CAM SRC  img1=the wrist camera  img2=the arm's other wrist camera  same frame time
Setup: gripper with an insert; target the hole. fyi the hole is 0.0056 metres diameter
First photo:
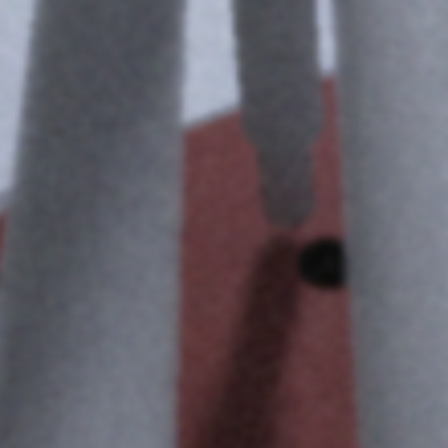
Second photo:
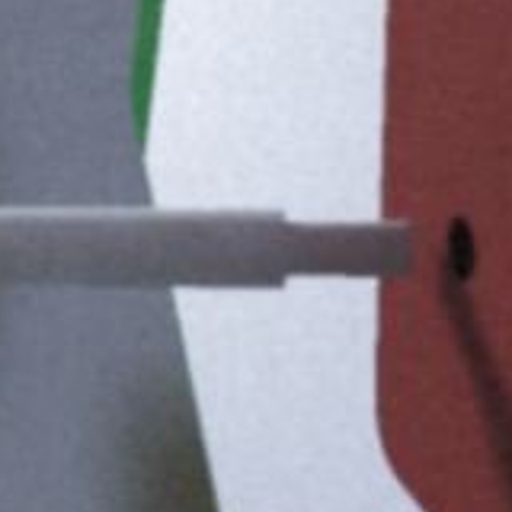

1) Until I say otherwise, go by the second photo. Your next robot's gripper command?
Swing the insert's back end 4 degrees toward the bottom of the picture and 6 degrees nearer to the camera, pivoting on its tip. Move the insert 5.4 mm nearer to the camera. Then slide it straight in.
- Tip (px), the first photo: (288, 208)
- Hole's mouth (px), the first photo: (328, 263)
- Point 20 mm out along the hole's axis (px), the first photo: (325, 119)
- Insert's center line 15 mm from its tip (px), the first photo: (279, 85)
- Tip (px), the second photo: (407, 249)
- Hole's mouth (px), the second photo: (461, 248)
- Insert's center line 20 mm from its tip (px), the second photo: (173, 248)
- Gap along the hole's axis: 2.4 mm
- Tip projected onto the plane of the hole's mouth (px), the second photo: (435, 248)
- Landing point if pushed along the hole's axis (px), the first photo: (288, 224)
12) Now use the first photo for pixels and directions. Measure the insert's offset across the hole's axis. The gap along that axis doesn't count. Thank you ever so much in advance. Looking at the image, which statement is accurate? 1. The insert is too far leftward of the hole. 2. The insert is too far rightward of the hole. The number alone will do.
1
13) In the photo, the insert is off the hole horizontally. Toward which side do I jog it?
The right side
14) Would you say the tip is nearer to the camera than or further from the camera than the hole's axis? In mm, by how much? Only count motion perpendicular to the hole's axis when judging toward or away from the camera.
Further, 4.1 mm
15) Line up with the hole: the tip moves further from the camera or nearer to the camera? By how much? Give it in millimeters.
Nearer, 4.1 mm
